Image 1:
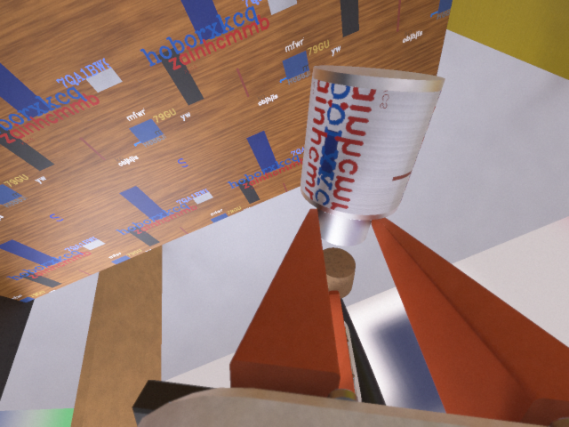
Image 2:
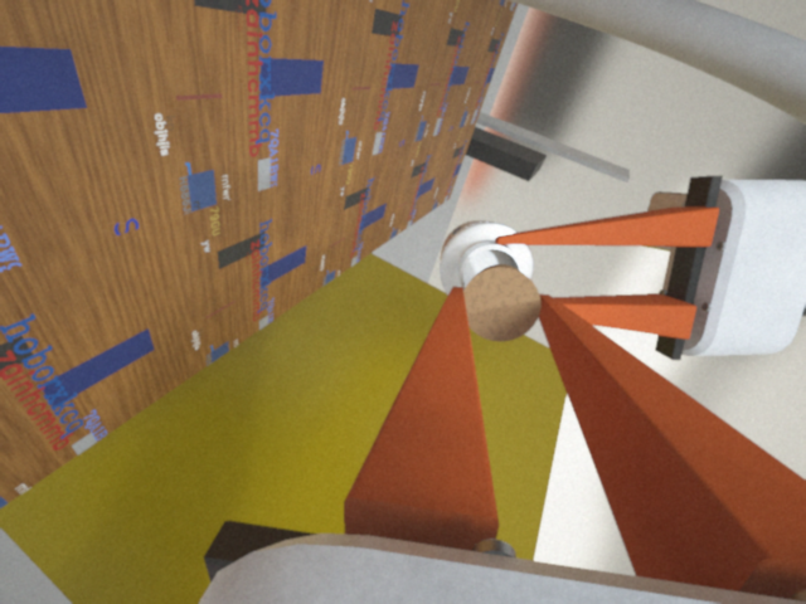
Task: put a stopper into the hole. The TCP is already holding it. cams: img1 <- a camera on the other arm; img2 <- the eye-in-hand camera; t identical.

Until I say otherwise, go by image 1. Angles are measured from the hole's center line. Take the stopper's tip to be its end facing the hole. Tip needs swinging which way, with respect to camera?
Away from the camera.
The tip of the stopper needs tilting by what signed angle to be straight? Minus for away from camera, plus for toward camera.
-8°
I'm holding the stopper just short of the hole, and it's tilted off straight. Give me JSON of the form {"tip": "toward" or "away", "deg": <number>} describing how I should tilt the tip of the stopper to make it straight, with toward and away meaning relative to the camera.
{"tip": "away", "deg": 8}
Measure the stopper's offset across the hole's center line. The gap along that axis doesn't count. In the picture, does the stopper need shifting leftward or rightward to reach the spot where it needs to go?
It needs shifting leftward.
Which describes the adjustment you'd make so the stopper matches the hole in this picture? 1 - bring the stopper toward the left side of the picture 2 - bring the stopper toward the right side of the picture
1
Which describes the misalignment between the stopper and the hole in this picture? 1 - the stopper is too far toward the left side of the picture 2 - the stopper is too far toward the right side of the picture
2
